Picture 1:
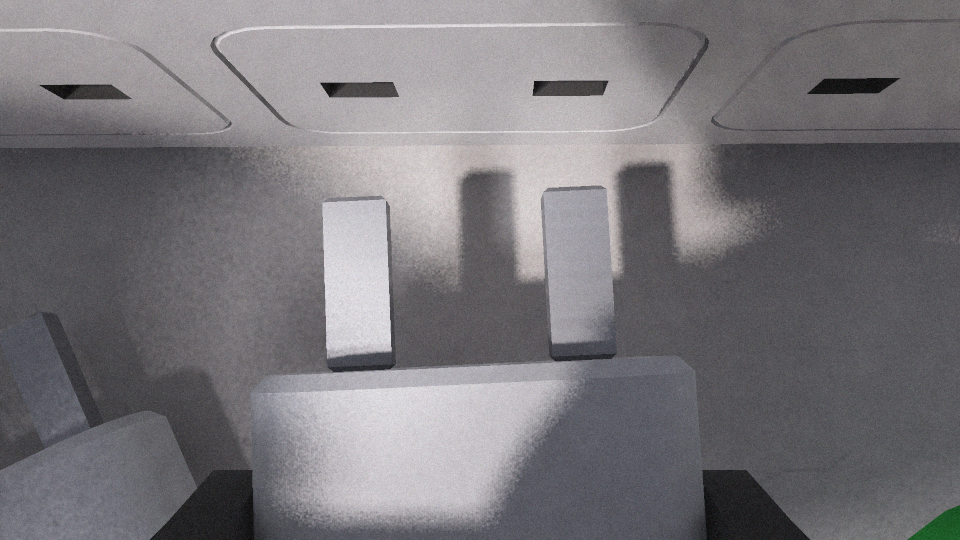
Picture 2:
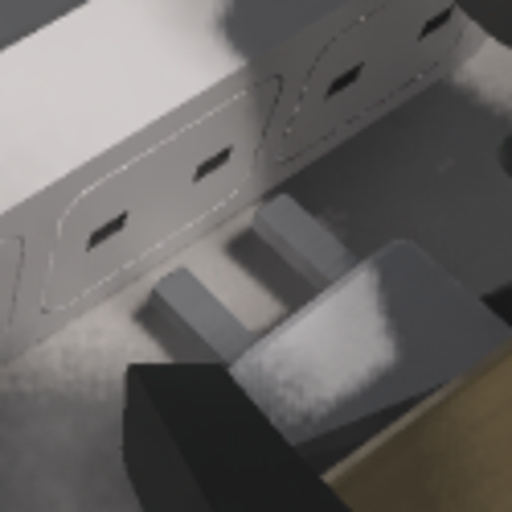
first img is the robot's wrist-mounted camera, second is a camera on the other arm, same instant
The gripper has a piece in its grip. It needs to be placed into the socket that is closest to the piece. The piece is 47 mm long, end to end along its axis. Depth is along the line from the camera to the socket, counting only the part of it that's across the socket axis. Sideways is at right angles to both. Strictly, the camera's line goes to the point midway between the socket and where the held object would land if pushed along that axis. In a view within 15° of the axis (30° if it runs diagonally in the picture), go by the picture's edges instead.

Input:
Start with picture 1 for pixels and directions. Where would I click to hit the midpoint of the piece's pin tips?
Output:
(464, 194)
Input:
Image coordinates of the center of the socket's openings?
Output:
(464, 89)
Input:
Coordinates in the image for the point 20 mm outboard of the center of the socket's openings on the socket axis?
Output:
(464, 278)
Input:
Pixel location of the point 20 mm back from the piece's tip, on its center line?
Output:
(473, 392)
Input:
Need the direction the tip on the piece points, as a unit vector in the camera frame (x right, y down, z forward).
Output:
[-0.05, -0.99, 0.10]
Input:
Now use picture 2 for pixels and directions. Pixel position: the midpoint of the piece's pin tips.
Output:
(215, 243)
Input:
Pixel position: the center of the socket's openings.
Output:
(160, 196)
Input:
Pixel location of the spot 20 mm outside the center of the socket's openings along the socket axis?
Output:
(251, 291)
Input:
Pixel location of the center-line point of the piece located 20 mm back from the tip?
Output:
(316, 340)
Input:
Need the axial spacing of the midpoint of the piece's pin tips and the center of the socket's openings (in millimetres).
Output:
11.5 mm
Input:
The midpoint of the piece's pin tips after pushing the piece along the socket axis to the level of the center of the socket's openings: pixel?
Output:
(163, 190)
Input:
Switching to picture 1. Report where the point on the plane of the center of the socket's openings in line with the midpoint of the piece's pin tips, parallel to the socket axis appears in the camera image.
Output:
(465, 83)
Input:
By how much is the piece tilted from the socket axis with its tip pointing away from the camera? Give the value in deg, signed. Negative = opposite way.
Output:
0
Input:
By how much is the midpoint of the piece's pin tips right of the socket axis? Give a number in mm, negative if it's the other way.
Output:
0.0
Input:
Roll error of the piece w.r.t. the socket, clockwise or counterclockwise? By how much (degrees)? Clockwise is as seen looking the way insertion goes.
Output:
clockwise, 2 deg
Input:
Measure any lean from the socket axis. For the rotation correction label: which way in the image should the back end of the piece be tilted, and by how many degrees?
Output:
Left, 3°
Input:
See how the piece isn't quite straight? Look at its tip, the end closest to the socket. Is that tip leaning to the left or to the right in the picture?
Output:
Left
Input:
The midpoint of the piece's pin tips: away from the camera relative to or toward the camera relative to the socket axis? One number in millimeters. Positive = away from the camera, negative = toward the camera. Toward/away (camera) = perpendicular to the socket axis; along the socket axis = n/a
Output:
-1.9
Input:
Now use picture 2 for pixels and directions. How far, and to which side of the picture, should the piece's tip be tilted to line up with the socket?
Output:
2° to the right
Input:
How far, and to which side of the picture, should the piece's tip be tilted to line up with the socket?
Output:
2° to the right
